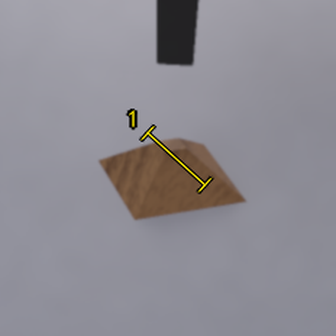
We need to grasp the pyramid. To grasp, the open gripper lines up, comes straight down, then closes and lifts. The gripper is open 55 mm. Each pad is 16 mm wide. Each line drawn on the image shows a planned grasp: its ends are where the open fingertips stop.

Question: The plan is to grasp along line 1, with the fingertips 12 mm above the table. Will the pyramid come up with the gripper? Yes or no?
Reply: No
